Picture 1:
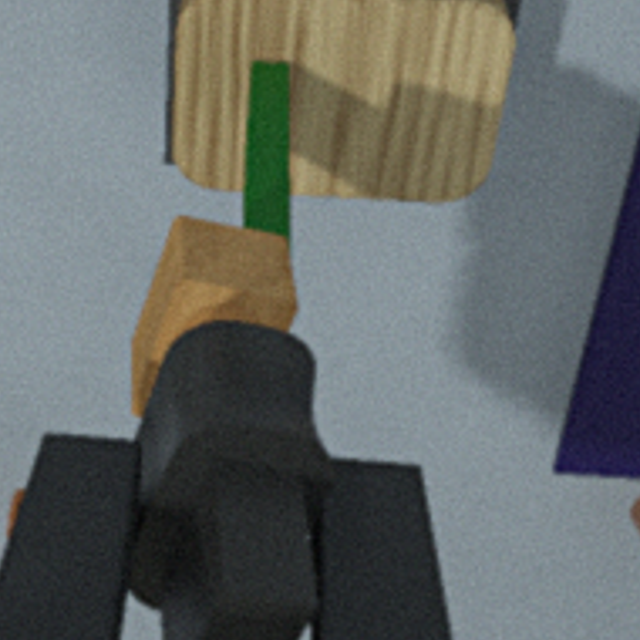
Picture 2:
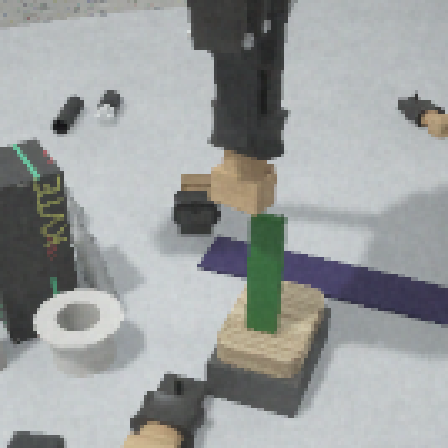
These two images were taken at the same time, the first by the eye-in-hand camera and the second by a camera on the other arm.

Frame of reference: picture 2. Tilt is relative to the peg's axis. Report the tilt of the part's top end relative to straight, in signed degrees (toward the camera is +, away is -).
-5°

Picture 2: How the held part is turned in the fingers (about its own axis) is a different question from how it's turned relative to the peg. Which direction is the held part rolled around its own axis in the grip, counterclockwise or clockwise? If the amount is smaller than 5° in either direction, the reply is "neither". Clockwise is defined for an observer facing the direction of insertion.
clockwise

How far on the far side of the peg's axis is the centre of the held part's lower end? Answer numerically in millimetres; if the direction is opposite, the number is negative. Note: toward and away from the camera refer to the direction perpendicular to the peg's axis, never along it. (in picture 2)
-4.3

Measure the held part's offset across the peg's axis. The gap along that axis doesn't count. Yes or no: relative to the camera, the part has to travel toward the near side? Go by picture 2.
No

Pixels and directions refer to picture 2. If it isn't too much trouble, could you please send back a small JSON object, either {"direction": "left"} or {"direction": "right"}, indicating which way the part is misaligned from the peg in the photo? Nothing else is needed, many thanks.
{"direction": "left"}

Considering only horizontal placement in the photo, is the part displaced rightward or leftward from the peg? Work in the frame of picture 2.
It's displaced leftward.

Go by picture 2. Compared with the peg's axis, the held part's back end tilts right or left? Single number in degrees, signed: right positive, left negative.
3

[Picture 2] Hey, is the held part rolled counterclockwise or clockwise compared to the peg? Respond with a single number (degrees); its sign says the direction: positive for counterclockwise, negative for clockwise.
-14
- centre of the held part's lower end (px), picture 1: (206, 293)
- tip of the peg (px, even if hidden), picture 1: (263, 309)
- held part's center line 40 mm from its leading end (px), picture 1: (229, 559)
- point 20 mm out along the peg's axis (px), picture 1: (261, 418)
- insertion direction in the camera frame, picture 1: [0.09, -0.59, 0.80]
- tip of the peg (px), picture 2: (268, 215)
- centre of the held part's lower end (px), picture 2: (241, 201)
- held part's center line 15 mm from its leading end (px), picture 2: (244, 163)
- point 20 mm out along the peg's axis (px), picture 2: (270, 168)
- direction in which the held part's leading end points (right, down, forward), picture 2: [-0.06, 0.79, 0.61]
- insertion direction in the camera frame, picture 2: [-0.01, 0.73, 0.68]
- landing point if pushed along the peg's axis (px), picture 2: (241, 220)
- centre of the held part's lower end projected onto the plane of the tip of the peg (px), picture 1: (209, 253)
